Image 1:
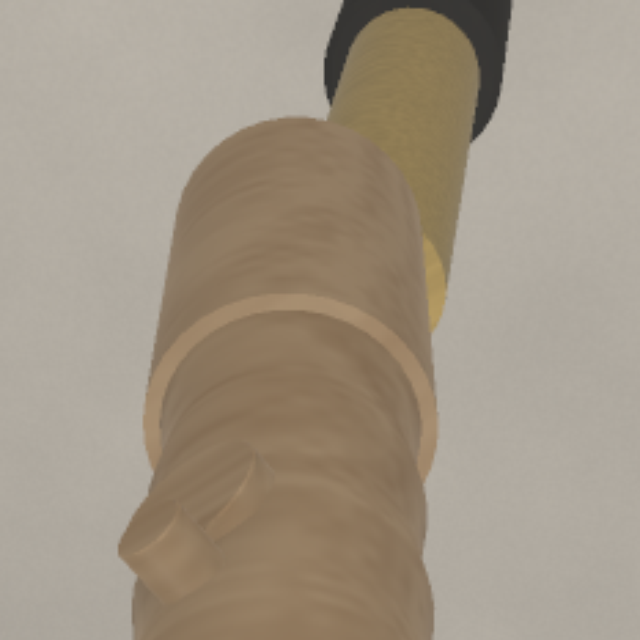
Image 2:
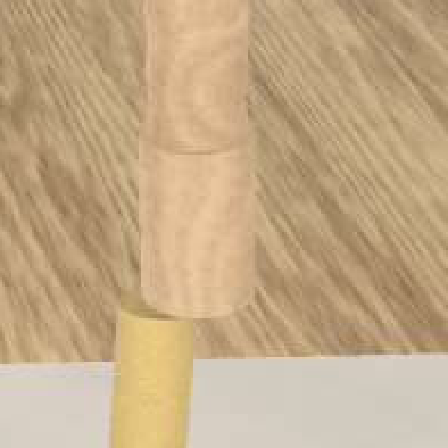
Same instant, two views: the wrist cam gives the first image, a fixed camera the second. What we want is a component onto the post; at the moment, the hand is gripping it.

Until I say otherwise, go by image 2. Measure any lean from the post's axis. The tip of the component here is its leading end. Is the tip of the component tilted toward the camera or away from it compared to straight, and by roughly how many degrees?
Away from the camera, 5°
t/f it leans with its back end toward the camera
true
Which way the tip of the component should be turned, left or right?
It should be turned to the left.
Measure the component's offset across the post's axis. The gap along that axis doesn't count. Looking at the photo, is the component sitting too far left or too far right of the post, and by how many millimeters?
Too far right, 5 mm
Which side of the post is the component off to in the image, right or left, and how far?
Right, 5 mm
